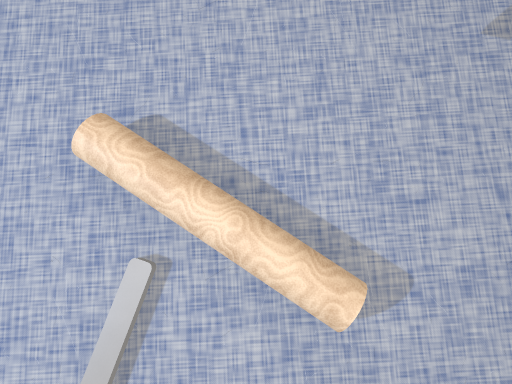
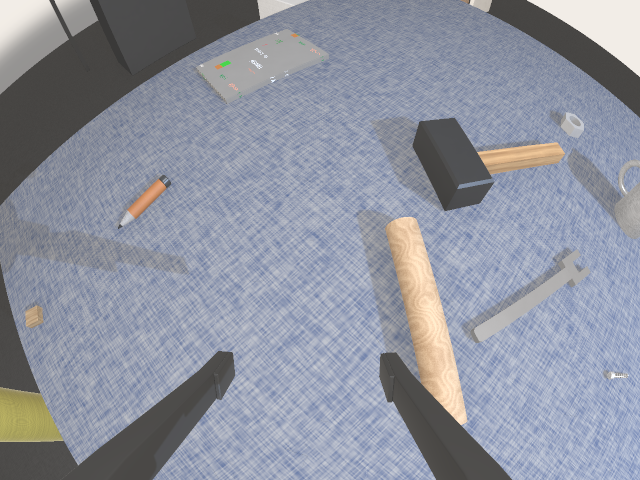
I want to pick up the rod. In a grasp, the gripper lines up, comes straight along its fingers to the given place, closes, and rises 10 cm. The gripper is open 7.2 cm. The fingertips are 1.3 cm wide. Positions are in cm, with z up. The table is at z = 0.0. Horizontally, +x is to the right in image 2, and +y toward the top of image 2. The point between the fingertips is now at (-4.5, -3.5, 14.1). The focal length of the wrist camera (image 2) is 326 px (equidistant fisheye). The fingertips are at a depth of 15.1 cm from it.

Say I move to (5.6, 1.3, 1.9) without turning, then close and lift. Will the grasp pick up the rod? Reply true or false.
true
